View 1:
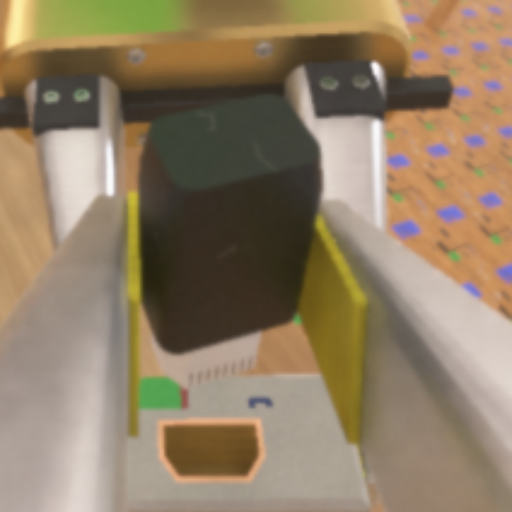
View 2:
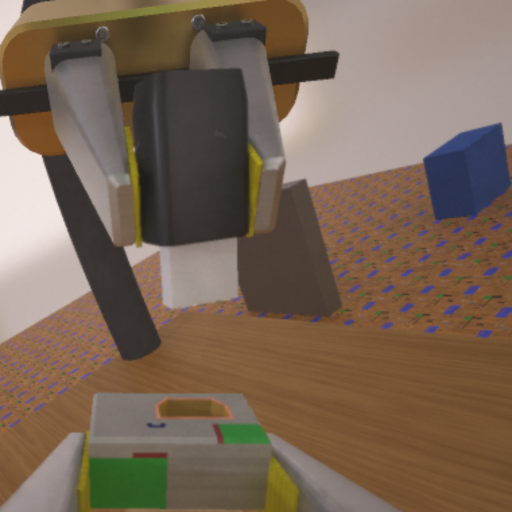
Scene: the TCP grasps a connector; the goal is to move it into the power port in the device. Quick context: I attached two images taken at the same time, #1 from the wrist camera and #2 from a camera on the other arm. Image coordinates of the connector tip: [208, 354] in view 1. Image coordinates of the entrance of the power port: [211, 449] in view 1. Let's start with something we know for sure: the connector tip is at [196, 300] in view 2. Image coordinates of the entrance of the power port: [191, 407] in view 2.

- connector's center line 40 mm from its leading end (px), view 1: [228, 182]
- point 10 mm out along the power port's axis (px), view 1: [210, 418]
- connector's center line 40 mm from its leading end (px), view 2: [189, 119]
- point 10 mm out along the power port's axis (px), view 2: [193, 372]
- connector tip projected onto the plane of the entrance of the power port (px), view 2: [191, 408]
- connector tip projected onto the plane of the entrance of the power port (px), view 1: [212, 449]
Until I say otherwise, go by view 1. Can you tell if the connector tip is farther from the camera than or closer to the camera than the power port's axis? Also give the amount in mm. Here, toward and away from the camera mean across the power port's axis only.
0.0 mm
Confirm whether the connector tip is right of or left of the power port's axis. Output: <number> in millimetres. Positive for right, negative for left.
0.2
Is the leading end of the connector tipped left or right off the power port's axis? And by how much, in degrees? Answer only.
left, 5°
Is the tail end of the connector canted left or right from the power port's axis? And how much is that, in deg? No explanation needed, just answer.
right, 5°
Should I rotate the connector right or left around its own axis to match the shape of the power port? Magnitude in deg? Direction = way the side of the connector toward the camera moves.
left, 19°
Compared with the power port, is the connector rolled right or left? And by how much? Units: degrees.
right, 19°
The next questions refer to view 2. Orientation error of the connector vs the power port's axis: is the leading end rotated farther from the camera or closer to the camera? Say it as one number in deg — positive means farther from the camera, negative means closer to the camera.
-1
